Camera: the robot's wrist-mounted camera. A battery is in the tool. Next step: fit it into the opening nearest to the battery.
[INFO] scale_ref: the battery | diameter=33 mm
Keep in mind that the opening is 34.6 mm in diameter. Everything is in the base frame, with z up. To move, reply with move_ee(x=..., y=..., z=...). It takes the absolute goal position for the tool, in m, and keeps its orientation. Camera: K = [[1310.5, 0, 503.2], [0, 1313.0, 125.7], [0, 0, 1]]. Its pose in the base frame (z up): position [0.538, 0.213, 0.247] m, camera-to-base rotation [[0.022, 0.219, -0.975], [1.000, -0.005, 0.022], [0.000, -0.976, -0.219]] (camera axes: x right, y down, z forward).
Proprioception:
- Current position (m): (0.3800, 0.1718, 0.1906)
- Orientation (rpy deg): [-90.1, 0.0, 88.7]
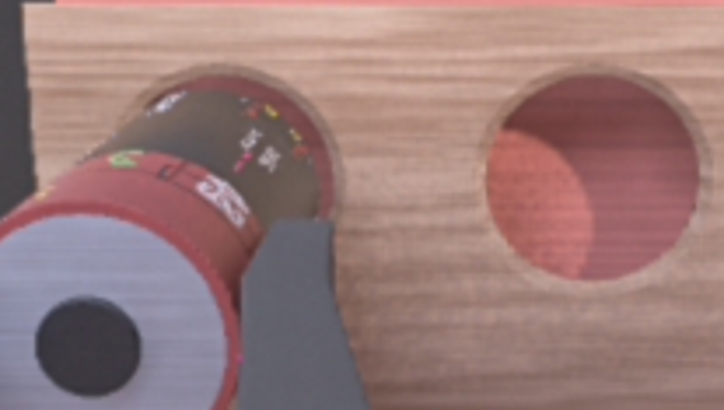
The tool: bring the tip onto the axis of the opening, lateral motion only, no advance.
move_ee(x=0.3800, y=0.1723, z=0.1906)
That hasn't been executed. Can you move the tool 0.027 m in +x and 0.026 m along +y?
move_ee(x=0.4070, y=0.1978, z=0.1906)
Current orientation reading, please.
[-90.1, 0.0, 88.7]
